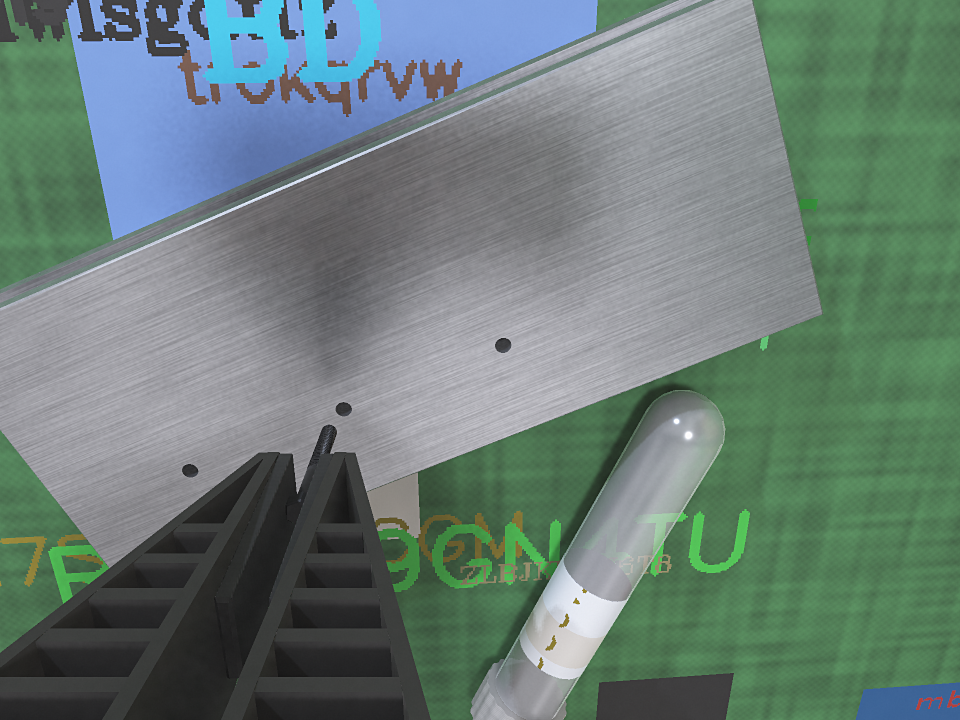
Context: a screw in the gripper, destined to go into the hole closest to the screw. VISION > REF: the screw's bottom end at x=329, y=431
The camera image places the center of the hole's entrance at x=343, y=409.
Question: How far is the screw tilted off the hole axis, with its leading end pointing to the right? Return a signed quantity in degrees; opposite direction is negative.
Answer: 5
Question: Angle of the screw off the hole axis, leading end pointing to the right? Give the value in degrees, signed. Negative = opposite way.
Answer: 5
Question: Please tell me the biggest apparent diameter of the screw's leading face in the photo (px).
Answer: 16
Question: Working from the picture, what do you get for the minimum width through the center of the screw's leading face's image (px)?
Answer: 14
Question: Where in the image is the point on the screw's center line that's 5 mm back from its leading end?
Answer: x=324, y=444
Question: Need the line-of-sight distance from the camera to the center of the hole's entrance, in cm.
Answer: 16.5 cm
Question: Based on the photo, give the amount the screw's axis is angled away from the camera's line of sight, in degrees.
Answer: 30
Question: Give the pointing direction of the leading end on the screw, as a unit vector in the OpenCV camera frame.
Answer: [0.00, -0.40, 0.92]
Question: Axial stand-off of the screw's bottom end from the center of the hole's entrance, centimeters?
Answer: 1.01 cm
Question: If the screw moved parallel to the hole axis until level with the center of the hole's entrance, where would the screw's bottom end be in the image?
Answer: x=333, y=405
